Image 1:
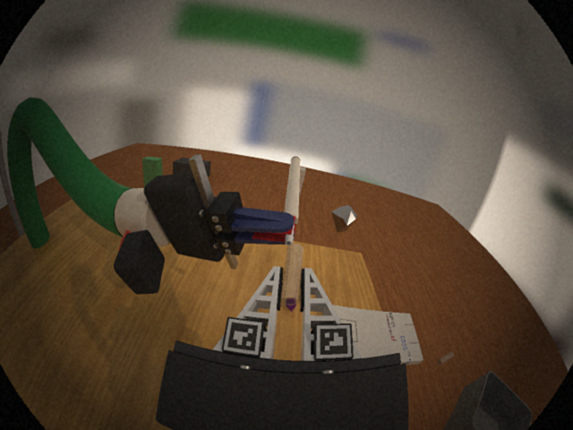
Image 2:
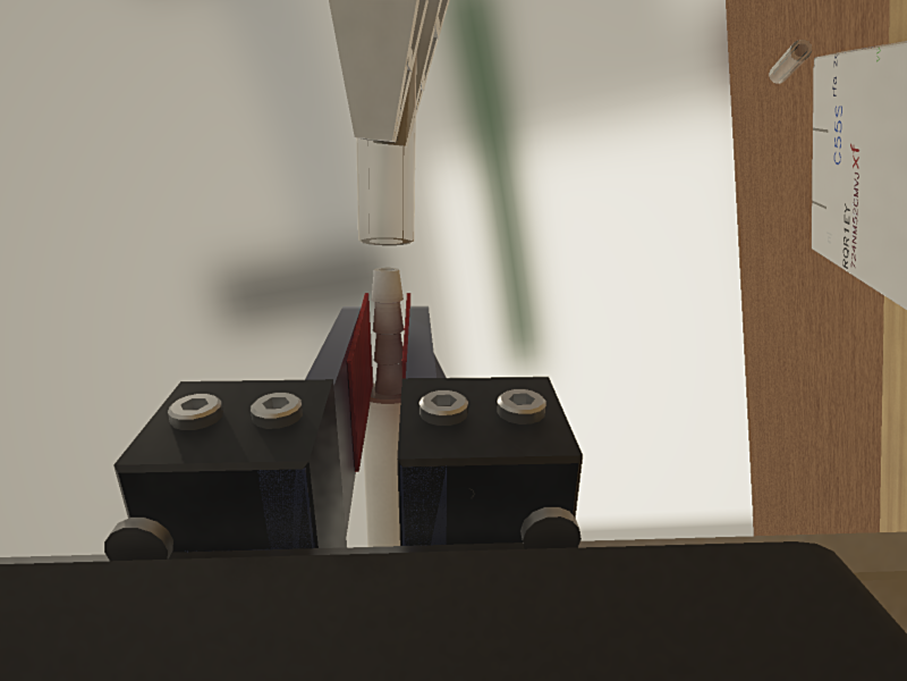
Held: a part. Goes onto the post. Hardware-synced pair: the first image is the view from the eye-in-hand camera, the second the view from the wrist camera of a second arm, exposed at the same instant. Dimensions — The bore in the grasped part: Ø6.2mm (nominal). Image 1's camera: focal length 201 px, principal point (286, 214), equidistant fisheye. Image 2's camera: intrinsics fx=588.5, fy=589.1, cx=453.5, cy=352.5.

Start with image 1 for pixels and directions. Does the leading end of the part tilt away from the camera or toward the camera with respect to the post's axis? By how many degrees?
Toward, 2°
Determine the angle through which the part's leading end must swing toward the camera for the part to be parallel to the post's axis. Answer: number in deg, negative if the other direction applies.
-2
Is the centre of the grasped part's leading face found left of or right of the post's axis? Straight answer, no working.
Right
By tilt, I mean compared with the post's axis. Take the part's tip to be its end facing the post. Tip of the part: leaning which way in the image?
Right
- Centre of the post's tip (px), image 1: (288, 243)
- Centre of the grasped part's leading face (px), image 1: (295, 248)
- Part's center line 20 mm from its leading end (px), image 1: (292, 274)
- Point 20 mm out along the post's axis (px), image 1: (286, 268)
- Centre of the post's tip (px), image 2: (386, 269)
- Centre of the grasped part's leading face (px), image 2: (386, 241)
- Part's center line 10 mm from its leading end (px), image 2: (386, 184)
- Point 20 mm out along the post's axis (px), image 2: (383, 150)
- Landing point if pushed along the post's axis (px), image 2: (387, 265)
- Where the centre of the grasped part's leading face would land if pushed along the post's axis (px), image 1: (295, 243)
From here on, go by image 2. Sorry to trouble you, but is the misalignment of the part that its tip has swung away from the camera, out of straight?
Yes
